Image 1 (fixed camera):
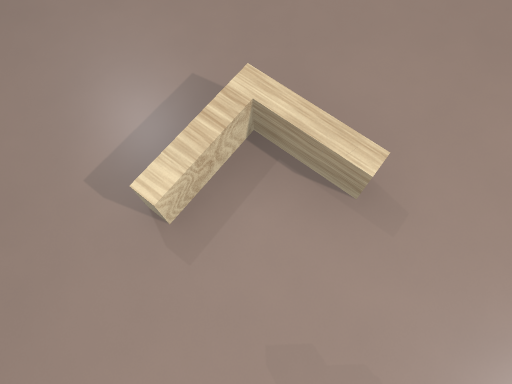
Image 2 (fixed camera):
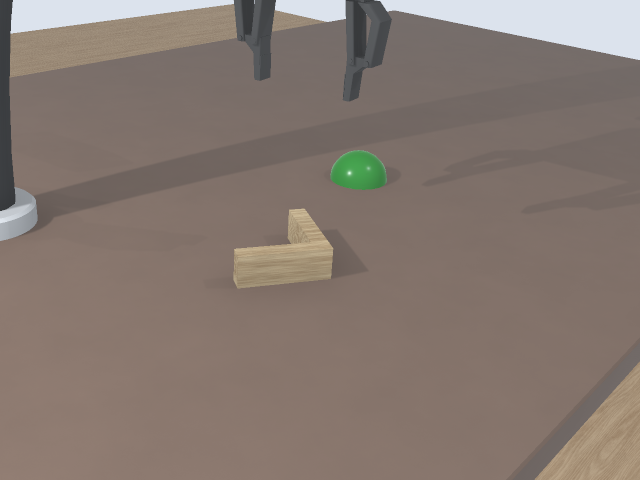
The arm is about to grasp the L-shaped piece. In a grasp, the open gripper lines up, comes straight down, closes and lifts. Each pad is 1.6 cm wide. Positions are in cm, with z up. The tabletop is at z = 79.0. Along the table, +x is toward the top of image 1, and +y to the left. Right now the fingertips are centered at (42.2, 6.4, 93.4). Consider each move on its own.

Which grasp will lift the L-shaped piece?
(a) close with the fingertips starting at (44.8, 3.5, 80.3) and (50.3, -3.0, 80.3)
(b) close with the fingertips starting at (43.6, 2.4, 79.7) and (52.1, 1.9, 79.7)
(b)
